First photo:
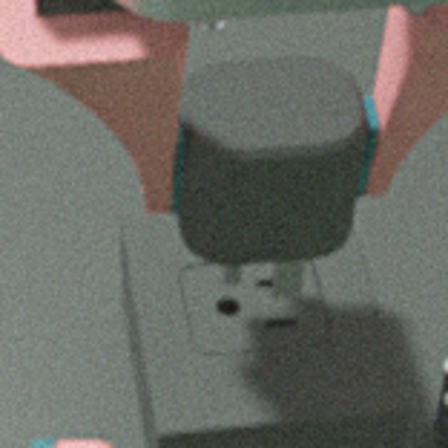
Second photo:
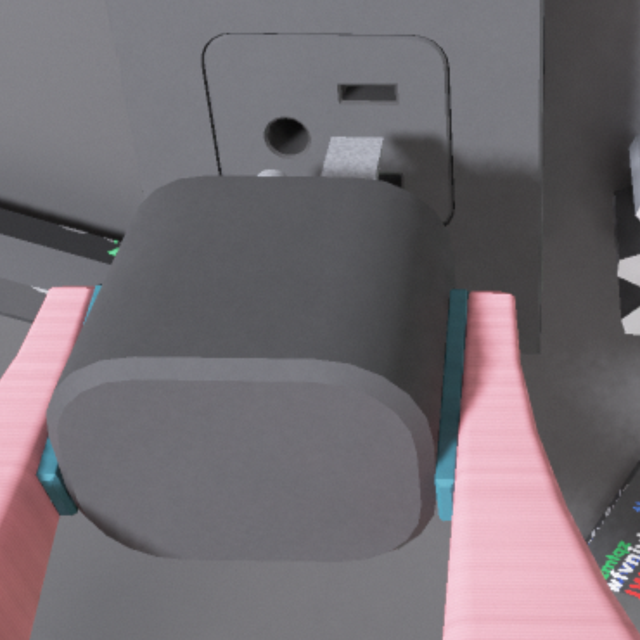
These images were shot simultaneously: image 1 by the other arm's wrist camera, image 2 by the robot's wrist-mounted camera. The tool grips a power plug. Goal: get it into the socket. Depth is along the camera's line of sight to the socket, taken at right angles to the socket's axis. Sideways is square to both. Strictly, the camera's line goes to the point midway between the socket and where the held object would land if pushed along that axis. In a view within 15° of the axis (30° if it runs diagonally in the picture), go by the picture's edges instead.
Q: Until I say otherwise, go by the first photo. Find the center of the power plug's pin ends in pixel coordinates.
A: (257, 276)
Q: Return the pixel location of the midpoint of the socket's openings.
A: (254, 304)
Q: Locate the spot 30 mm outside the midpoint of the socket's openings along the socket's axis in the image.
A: (261, 199)
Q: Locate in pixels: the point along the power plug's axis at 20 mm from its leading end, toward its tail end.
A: (263, 210)
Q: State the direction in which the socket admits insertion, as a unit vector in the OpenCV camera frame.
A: [-0.03, 0.64, 0.77]
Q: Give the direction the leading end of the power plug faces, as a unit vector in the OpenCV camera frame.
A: [-0.04, 0.58, 0.81]
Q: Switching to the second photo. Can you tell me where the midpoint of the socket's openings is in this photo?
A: (332, 138)
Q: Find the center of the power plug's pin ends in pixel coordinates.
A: (321, 183)
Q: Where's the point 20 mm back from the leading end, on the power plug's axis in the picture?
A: (295, 283)
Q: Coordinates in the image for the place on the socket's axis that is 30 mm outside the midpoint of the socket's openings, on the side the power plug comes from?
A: (291, 262)
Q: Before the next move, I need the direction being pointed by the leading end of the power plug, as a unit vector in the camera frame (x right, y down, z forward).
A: [0.01, -0.64, 0.77]
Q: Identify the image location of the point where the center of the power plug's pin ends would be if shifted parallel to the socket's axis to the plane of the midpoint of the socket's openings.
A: (333, 148)
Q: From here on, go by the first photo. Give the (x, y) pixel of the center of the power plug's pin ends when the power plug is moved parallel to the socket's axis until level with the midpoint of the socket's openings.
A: (255, 308)
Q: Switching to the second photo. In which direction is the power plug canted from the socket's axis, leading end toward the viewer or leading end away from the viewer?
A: toward
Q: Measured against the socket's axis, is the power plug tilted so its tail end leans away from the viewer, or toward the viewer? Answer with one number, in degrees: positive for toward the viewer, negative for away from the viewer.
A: -4
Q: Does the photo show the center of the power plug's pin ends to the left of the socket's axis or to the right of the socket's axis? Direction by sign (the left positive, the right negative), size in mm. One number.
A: -0.5
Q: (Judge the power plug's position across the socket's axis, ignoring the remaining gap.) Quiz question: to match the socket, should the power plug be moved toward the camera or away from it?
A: Toward it
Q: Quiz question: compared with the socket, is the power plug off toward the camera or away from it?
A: Away from it
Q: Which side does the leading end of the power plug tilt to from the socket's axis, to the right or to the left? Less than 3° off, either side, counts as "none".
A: none
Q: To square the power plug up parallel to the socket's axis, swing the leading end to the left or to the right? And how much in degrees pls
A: 2° right
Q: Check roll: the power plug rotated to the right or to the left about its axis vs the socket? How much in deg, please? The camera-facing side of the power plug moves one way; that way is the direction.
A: 0°
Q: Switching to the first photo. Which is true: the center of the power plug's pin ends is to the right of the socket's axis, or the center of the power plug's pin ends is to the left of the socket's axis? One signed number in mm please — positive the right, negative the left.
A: 0.3
